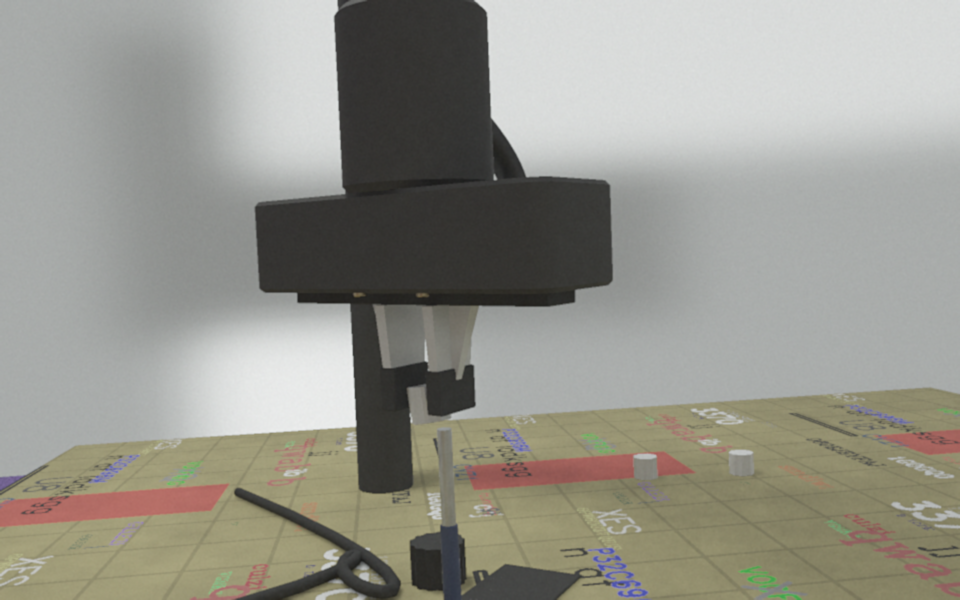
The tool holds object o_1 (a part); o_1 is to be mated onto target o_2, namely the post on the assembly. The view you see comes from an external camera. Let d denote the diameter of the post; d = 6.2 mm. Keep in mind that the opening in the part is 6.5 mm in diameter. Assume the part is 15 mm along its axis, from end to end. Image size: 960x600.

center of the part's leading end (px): (432, 421)
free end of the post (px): (444, 428)
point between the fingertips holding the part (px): (428, 408)
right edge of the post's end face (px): (451, 428)
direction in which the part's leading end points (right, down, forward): [0.15, 0.99, -0.04]
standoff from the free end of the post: 3 mm
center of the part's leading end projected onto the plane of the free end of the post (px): (432, 429)

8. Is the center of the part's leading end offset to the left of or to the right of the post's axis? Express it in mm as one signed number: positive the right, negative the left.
-5

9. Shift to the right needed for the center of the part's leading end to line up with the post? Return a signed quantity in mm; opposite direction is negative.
+5

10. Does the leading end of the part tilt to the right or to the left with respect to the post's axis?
right

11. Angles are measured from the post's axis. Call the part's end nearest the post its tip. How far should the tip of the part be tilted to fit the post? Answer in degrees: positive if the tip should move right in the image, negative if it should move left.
-6°

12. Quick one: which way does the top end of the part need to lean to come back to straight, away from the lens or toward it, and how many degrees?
Toward the lens, 5°

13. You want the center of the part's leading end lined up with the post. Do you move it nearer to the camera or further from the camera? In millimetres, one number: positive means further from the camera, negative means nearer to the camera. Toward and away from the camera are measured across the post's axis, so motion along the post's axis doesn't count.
-1
